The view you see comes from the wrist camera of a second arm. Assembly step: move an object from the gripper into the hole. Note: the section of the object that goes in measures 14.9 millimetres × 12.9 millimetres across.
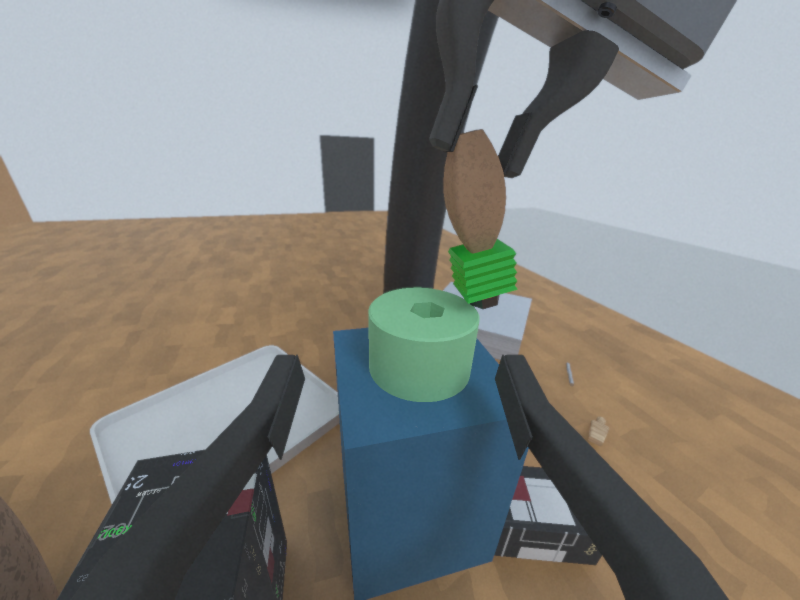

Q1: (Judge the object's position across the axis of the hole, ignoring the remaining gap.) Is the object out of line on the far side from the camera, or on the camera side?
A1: On the far side from the camera, 11.8 mm.

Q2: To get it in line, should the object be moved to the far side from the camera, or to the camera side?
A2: To the camera side, 11.8 mm.

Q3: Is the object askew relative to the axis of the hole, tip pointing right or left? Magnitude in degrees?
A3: right, 14 degrees

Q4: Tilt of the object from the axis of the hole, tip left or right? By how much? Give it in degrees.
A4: right, 14 degrees

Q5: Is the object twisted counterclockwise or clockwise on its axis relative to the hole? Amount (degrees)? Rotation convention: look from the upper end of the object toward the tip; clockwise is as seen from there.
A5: clockwise, 5 degrees

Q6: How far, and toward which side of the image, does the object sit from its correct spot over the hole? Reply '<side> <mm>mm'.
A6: right 26.1mm

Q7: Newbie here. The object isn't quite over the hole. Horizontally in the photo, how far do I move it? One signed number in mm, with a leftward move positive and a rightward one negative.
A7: +26.1 mm

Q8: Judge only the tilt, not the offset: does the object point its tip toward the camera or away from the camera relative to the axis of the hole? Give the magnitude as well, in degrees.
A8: away, 7 degrees

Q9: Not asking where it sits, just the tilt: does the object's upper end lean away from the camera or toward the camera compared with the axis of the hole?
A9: toward

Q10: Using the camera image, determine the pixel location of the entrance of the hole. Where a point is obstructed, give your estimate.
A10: [427, 309]

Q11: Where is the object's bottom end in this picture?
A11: [485, 301]

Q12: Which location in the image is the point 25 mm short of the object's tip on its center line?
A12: [480, 253]

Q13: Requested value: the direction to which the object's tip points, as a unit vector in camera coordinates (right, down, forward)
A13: [0.22, 0.85, 0.48]

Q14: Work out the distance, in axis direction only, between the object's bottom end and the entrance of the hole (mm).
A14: 2.5 mm

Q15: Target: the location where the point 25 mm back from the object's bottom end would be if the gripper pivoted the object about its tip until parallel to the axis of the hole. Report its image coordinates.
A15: [493, 251]

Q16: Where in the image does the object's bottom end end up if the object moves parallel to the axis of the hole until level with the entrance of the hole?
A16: [484, 306]
